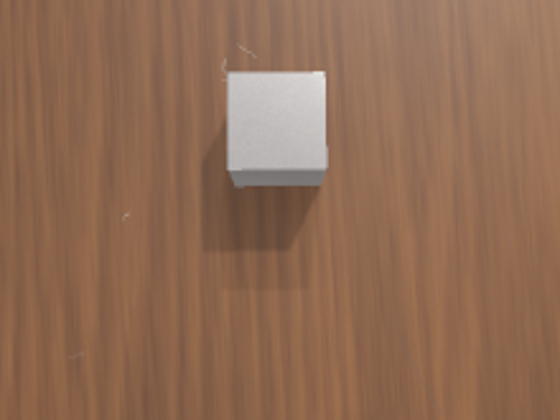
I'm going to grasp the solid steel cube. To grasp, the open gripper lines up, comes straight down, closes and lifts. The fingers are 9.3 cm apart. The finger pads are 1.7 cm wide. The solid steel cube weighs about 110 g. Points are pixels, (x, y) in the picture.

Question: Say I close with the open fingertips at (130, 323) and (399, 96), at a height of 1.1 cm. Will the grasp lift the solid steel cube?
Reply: No
